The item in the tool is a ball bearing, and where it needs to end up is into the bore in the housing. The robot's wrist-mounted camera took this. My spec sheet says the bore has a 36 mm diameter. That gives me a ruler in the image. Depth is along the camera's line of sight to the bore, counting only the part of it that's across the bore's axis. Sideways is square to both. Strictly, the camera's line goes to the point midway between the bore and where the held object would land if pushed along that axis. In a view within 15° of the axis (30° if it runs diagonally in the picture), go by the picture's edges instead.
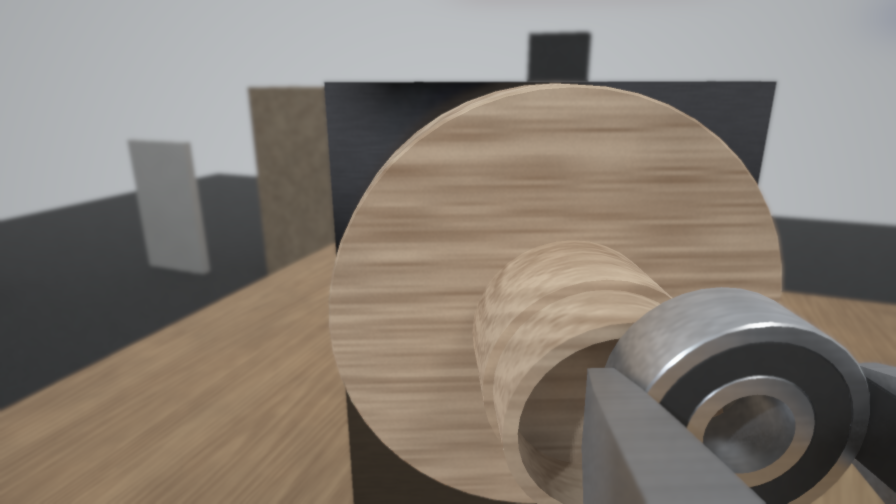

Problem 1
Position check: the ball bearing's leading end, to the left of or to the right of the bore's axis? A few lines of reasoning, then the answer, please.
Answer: Leading end at (704, 385), bore at (620, 430)
Gap along the axis ≈ 0.8 mm
Pushed straight in, it lands at (702, 383)
Its miss has a component of 94.5 px to the right
Scale that way ≈ 5.91 px/mm
Offset = 94.5 / 5.91 = 16.0 mm
=> Right
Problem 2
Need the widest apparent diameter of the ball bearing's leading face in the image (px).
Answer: 218
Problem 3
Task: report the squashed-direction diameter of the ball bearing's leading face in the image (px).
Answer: 175
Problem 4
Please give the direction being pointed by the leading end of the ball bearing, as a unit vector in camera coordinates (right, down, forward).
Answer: [-0.04, -0.31, 0.95]
